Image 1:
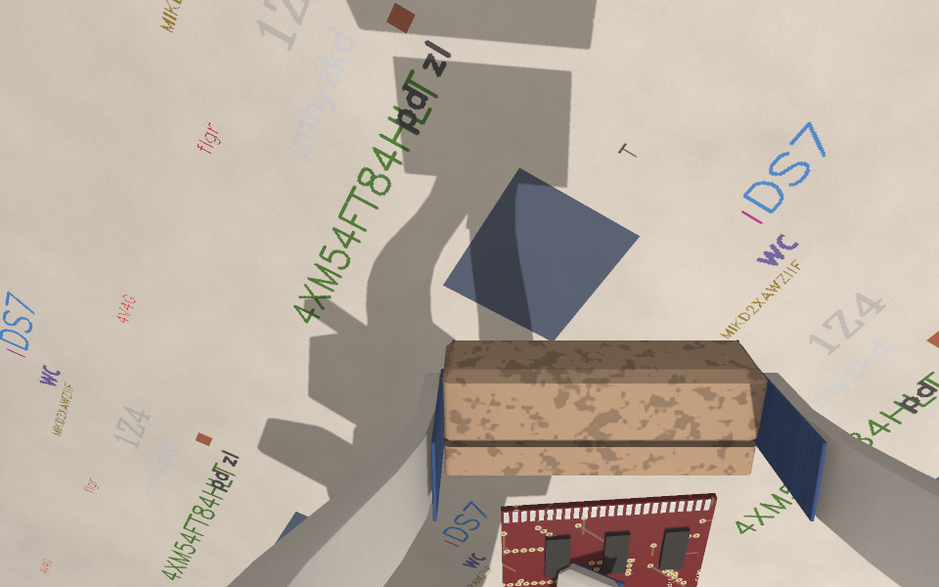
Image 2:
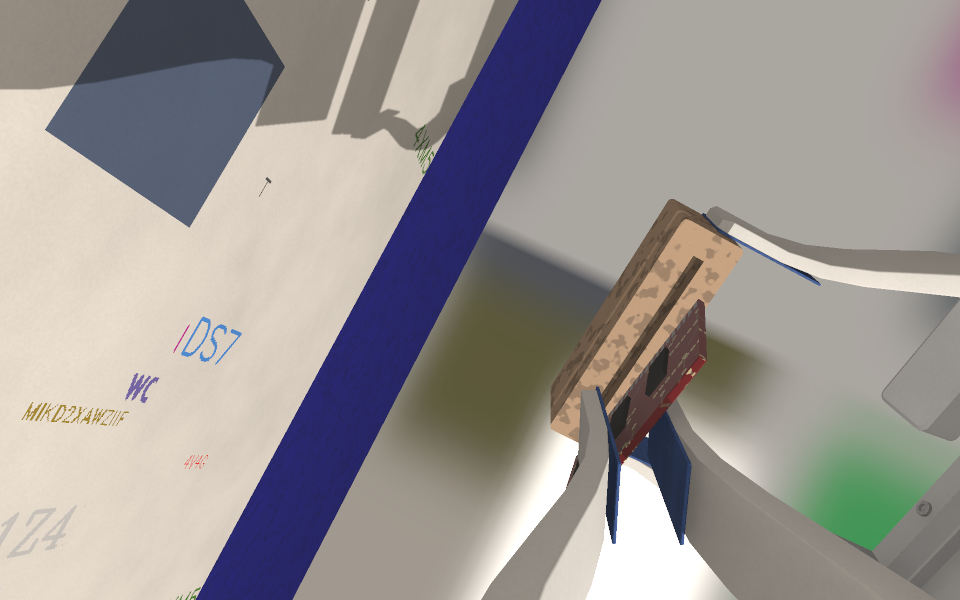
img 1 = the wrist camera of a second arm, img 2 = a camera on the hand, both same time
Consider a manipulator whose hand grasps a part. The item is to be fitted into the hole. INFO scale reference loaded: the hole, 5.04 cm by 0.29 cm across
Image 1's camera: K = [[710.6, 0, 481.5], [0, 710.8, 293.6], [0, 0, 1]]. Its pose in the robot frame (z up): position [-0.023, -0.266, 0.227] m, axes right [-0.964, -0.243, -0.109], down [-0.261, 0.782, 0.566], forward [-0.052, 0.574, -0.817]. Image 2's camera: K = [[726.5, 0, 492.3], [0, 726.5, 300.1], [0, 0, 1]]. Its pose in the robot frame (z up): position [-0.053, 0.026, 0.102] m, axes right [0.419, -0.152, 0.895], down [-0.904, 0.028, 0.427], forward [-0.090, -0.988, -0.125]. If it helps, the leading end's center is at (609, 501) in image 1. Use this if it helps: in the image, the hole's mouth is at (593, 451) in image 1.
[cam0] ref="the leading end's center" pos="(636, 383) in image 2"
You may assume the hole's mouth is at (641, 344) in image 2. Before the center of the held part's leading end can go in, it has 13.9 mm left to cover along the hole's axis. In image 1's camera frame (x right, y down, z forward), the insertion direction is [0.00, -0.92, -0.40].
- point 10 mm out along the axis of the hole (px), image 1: (590, 488)
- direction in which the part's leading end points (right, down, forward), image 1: [-0.03, -0.83, -0.56]
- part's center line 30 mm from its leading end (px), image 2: (625, 443)
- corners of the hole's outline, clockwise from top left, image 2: (693, 255), (704, 261), (594, 424), (584, 419)
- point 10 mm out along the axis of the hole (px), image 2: (646, 361)
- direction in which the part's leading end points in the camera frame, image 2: [0.26, -0.28, 0.93]
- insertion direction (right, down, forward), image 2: [0.08, -0.35, 0.94]
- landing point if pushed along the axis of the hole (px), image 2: (630, 358)
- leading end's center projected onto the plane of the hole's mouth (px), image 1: (613, 450)

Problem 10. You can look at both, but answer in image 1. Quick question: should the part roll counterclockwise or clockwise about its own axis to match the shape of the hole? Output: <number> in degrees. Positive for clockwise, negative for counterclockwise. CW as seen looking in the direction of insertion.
-3

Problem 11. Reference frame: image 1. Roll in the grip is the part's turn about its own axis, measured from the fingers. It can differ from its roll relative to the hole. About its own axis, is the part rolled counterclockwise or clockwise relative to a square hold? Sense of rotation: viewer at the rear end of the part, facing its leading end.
clockwise

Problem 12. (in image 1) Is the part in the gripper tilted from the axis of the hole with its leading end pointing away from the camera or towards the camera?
towards

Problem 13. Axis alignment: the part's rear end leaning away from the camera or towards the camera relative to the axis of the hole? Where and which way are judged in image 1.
away

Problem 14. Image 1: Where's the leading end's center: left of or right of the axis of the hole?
right

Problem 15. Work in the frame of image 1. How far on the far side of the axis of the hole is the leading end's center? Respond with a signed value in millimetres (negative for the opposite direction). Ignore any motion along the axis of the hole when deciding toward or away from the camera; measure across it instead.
+1

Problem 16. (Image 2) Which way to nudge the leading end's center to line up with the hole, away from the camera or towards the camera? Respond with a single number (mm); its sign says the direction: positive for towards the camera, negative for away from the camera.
+3
